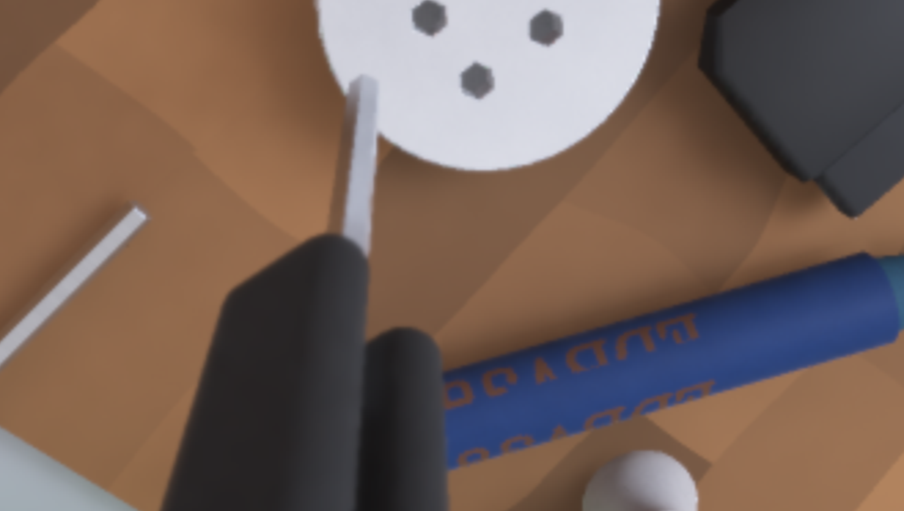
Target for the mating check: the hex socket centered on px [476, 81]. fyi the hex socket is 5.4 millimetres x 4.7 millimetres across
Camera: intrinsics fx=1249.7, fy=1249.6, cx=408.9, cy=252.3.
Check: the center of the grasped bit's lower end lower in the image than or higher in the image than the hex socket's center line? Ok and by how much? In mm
Higher, 1 mm
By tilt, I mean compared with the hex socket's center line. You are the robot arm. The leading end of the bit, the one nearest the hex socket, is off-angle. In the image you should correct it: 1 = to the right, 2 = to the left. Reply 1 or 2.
2
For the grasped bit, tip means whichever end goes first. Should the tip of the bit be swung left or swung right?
It should be swung left.
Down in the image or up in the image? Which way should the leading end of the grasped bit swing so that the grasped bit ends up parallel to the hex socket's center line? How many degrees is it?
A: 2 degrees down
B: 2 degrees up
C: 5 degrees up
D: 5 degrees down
D
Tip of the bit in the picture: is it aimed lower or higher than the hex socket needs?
higher
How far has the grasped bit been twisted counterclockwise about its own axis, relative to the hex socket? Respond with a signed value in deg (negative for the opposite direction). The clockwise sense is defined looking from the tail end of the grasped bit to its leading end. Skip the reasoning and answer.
-2
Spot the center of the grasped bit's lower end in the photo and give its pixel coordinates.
(364, 89)
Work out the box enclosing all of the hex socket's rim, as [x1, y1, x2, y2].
[459, 63, 493, 99]
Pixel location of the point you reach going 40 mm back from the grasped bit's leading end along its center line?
(352, 201)
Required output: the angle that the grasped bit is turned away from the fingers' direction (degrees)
0 degrees
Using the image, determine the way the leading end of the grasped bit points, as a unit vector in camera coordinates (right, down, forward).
[0.00, -0.41, 0.91]
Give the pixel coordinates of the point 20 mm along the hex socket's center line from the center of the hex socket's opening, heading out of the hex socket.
(503, 112)
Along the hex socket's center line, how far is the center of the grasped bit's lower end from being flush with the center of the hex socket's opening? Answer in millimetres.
Hard to tell from nearly end-on: probably 0 to 19 mm. A look from the side would settle it.
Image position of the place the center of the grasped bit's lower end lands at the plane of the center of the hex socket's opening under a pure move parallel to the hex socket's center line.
(359, 76)
